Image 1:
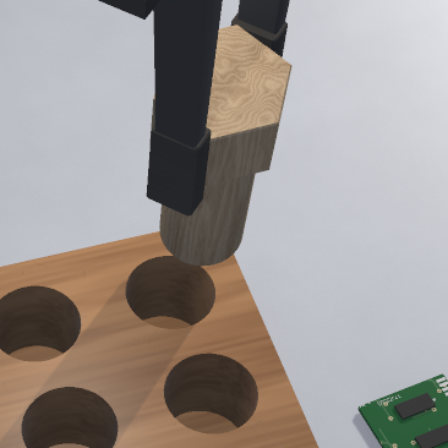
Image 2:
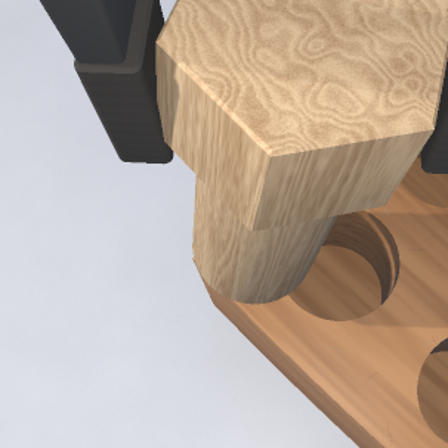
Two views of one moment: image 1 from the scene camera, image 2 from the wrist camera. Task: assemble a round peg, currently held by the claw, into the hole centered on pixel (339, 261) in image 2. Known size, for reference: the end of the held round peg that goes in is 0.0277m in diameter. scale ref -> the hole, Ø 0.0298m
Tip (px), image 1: (201, 229)
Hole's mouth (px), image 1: (170, 291)
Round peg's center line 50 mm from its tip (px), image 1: (213, 146)
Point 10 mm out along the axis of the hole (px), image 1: (172, 273)
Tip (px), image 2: (253, 246)
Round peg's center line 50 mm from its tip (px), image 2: (281, 142)
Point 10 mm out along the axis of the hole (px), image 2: (342, 249)
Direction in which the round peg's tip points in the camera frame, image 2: [-0.18, 0.51, 0.84]
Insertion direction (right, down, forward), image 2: [-0.04, 0.46, 0.89]
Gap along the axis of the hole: 11.0 mm
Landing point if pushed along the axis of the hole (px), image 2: (255, 259)
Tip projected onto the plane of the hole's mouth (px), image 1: (198, 249)

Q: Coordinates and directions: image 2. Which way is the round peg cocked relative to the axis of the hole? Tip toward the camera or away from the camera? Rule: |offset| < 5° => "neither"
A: neither

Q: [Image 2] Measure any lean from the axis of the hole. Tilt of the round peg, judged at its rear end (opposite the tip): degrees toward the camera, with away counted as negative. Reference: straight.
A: -4°

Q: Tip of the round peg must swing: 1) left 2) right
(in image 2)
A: 2

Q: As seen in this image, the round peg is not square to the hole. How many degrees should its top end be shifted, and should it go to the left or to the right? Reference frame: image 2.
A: 8 degrees, to the left

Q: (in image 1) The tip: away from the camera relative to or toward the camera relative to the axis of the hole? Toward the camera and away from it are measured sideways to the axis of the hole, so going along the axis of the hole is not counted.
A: Away

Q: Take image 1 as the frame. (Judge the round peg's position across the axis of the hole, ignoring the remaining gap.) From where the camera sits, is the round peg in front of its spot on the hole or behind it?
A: behind
